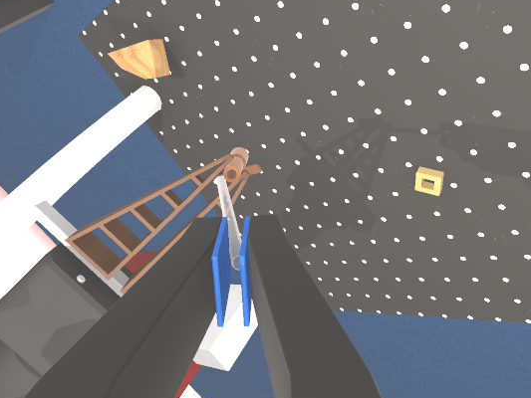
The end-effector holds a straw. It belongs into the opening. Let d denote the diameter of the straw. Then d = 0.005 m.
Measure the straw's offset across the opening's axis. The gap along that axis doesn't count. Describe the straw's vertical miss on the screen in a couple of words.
Too far down
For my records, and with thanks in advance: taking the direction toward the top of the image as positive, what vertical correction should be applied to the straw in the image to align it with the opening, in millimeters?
+3.2 mm
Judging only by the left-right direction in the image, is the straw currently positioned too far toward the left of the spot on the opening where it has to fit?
Yes
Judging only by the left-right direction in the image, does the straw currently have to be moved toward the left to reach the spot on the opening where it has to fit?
No
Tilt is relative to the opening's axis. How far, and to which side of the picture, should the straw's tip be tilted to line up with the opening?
9.3° to the right
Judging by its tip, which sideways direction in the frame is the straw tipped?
Left
